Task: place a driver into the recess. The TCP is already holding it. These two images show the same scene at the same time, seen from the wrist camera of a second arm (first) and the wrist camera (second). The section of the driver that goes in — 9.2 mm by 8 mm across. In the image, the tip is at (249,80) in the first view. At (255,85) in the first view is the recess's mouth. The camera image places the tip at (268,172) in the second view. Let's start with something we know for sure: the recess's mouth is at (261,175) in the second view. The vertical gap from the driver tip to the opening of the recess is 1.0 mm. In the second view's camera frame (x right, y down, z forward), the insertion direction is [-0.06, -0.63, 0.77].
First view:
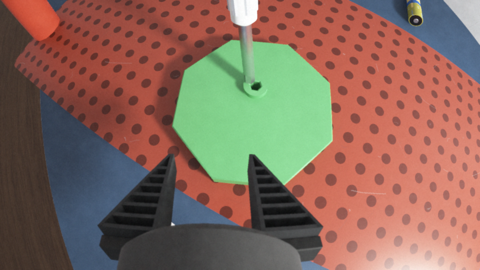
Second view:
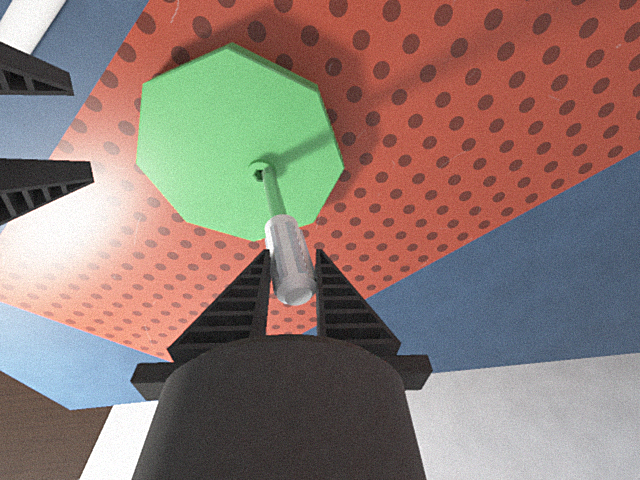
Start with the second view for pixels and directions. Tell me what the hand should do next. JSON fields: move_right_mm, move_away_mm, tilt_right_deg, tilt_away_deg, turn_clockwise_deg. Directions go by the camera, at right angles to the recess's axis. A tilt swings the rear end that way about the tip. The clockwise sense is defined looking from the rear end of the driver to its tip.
{"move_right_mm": -4.1, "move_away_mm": 4.6, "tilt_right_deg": -11, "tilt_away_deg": 4, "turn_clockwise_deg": 0}
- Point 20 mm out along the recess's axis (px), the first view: (256,72)
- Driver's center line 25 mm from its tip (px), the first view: (247,58)
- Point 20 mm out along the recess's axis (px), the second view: (257,191)
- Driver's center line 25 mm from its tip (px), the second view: (272,190)
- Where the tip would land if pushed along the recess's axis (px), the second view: (268,171)
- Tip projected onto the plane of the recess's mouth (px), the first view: (249,81)
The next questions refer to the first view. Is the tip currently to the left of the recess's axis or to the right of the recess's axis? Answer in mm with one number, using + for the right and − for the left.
-5
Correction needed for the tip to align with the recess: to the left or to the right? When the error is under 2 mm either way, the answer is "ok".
Right
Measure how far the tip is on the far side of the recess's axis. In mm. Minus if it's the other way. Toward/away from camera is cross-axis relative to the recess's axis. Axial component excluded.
3
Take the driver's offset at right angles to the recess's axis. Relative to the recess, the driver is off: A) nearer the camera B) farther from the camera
B
